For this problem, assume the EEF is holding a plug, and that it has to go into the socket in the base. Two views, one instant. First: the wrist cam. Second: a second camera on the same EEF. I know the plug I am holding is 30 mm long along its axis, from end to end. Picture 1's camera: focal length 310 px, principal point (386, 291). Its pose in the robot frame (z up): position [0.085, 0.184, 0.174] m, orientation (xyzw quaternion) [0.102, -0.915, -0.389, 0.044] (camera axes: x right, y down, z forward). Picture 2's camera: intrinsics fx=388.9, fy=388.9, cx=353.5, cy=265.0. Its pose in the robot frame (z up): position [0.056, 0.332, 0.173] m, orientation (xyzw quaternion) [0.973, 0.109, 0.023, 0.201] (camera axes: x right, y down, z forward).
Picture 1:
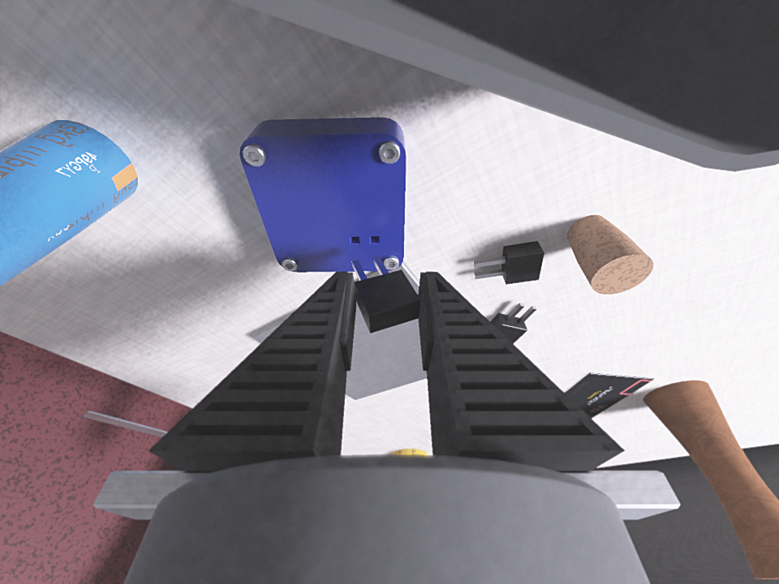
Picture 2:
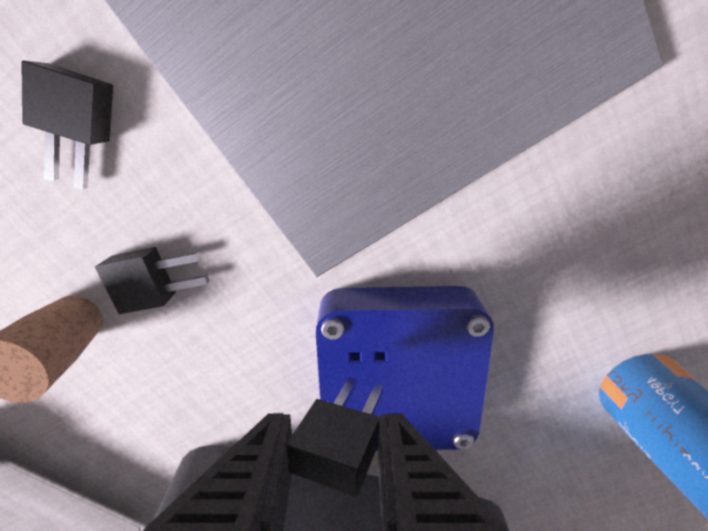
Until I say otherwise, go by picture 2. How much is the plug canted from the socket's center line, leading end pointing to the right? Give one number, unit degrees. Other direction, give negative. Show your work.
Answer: Leading end at (366, 384)
20 mm back along its center line: (338, 437)
If it were straight, that would be at (368, 441)
The difference has a component of 30.2 px to the left
At about 4.18 px/mm, that's 30.2 / 4.18 = 7.2 mm
Its back end leans asin(7.2 / 20) = 21° that way, so its leading end points to the right
So: 21
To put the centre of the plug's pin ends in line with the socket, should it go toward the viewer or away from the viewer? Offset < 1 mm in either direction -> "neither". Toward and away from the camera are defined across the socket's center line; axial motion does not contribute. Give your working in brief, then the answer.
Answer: Picture 2: leading end at (366, 384), socket at (367, 357)
Picture 1: leading end at (365, 260), socket at (364, 240)
Let g be the gap along the axis, d the offset away from picture 2's camera, and s the offset to the right in picture 2
s ≈ -0.9 mm
In picture 2 it looks 7.5 mm out along the axis: 0.6 g + 0.8 d = 7.5
In picture 1 it looks 7.3 mm out along the axis: 0.6 g - 0.79 d + 0.13 s = 7.3
Solving: g = 12.4 mm, d = 0.1 mm
So: neither
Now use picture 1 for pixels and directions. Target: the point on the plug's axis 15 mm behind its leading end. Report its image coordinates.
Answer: (379, 286)
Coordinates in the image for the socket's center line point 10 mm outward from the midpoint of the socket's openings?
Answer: (363, 256)
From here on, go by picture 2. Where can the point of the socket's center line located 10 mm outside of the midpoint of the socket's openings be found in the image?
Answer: (369, 378)
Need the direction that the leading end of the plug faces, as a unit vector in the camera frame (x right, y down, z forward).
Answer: [0.36, -0.38, 0.85]
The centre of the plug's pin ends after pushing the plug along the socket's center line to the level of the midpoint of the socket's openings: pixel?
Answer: (365, 357)
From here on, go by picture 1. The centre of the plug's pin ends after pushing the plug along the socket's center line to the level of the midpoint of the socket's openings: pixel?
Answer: (366, 240)
